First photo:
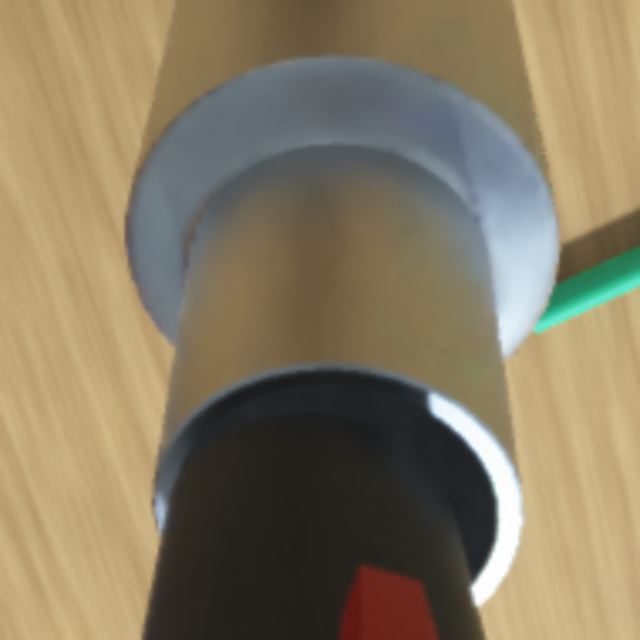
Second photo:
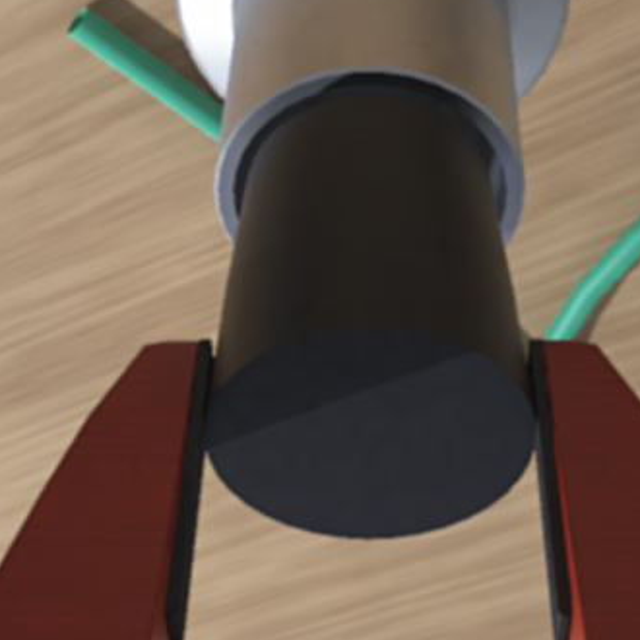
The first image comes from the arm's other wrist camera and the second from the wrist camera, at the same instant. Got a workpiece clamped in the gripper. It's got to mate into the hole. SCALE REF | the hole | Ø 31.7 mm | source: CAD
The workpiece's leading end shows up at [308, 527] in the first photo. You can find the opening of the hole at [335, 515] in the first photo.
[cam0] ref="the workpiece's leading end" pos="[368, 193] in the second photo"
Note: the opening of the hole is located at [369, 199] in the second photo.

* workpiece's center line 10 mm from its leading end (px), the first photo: [311, 615]
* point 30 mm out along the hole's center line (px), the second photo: [367, 384]
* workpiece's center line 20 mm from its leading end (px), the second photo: [369, 320]
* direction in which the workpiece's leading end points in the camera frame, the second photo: [0.00, -0.74, 0.67]
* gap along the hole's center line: 2.2 mm
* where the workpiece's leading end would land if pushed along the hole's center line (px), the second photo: [369, 181]
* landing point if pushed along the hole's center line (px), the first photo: [309, 509]
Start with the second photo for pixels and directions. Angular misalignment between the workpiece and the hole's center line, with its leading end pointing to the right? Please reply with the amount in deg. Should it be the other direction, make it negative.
-0.7
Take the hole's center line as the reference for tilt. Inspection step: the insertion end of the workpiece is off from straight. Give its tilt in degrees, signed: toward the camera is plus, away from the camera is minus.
2.9°
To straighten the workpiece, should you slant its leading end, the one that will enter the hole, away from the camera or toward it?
away
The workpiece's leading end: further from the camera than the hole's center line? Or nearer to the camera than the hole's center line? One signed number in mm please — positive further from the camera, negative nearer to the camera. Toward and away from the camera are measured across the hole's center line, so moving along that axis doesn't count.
-2.6
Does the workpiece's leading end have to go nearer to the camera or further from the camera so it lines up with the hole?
further
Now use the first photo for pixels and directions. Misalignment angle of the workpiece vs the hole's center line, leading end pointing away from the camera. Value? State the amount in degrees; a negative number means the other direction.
-0.1
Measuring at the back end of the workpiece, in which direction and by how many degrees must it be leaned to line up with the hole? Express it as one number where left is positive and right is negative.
+3.0°
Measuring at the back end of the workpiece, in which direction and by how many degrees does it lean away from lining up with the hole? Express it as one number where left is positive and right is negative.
-3.0°
